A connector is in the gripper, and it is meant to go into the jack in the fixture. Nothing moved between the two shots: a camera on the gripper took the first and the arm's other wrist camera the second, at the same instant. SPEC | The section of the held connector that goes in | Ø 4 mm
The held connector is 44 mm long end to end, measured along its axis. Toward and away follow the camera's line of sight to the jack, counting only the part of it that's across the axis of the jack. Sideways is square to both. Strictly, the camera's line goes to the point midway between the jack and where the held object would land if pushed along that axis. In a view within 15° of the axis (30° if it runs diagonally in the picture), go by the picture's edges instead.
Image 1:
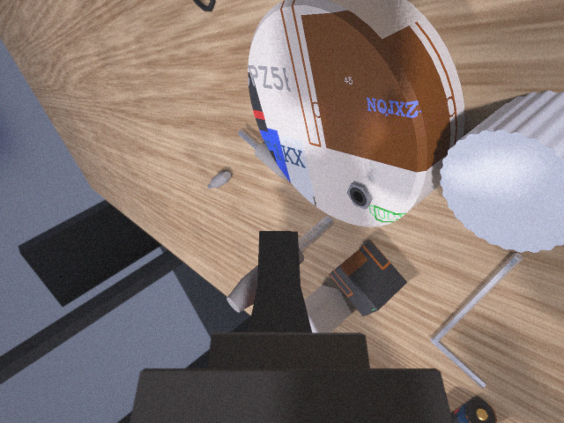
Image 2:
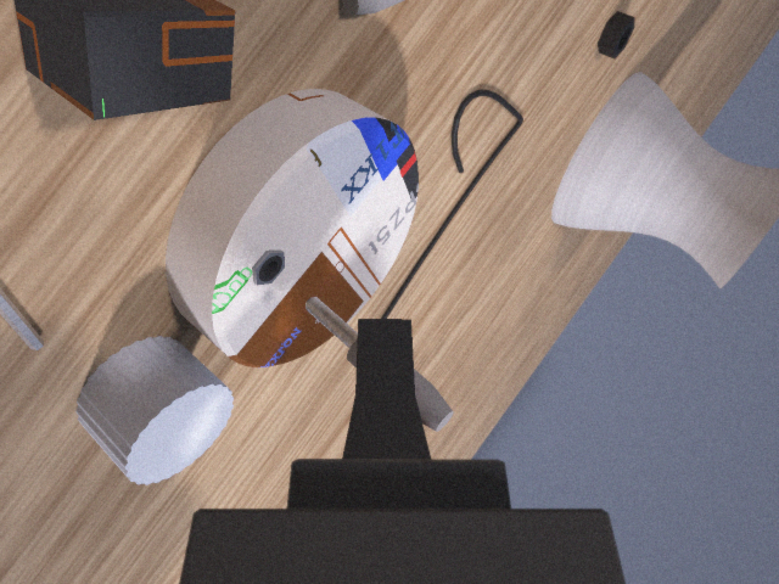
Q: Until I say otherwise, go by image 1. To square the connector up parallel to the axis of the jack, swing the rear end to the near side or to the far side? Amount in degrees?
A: far side, 1°

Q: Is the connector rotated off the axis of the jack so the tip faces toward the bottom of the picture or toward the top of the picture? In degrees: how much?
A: up, 4°

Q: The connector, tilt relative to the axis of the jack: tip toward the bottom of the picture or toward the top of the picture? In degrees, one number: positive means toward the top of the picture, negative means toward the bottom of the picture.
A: 4
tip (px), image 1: (330, 219)
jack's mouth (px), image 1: (358, 196)
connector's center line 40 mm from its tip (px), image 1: (243, 295)
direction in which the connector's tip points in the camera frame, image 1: [0.70, -0.55, 0.45]
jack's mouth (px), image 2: (270, 268)
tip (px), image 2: (309, 302)
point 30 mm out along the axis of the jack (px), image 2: (356, 334)
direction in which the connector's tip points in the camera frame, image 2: [-0.71, -0.57, 0.42]
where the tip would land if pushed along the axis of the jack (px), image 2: (268, 270)
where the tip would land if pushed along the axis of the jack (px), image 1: (359, 198)
